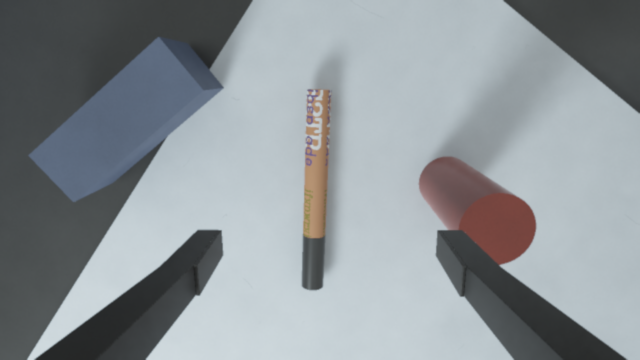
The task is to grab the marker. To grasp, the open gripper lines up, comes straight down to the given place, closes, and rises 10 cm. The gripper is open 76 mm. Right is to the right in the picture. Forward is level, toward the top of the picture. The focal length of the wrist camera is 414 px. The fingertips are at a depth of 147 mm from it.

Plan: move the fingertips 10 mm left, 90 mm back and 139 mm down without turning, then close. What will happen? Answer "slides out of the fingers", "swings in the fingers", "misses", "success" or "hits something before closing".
success

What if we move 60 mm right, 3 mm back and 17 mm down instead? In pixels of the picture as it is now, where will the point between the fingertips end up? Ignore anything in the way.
(481, 233)

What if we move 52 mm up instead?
(329, 328)
